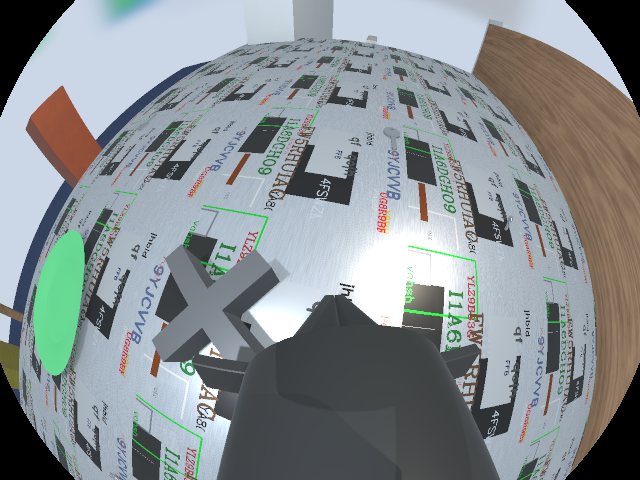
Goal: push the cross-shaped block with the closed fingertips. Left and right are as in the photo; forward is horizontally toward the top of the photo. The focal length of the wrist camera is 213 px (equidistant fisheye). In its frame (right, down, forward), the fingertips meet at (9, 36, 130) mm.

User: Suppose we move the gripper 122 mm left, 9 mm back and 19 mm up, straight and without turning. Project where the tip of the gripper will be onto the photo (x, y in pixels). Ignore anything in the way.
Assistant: (150, 291)

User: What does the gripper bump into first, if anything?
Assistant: The cross-shaped block

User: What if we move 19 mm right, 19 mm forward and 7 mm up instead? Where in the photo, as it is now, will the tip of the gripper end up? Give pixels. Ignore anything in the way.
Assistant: (363, 264)
